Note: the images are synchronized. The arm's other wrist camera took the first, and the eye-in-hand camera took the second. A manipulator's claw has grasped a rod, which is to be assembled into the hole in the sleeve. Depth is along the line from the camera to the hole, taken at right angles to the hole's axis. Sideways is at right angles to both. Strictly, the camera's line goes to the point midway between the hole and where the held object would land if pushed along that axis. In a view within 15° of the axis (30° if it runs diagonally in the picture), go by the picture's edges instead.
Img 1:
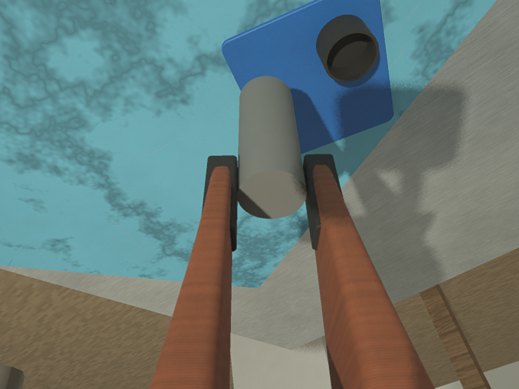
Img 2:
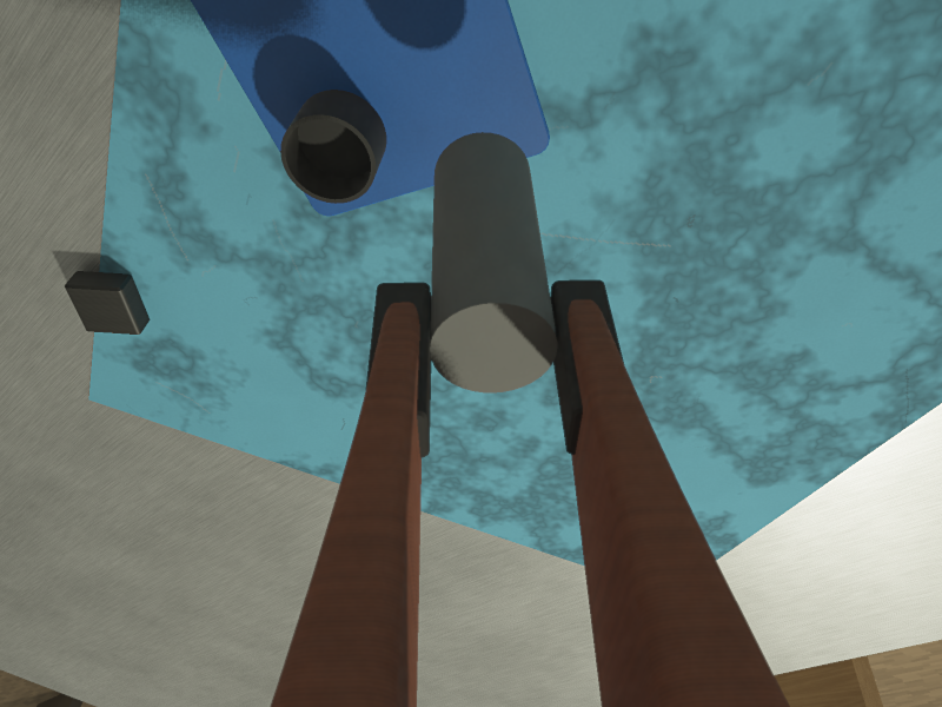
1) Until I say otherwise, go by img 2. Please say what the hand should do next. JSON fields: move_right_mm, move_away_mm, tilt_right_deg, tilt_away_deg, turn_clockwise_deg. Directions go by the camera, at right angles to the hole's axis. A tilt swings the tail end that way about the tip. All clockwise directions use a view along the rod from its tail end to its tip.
{"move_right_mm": -35.7, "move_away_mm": 21.1, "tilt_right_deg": -7, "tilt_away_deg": 0, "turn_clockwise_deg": 0}
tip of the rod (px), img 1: (265, 100)
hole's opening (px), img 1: (351, 57)
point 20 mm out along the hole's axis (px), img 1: (366, 82)
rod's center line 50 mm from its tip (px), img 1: (271, 183)
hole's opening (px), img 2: (328, 161)
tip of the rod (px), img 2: (482, 176)
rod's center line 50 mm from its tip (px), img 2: (492, 328)
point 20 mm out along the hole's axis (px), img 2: (307, 201)
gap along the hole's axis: 16.7 mm
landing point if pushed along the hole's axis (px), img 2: (487, 143)
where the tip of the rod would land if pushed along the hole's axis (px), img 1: (259, 78)
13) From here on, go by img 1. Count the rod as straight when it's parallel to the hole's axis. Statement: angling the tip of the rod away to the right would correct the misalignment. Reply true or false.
false
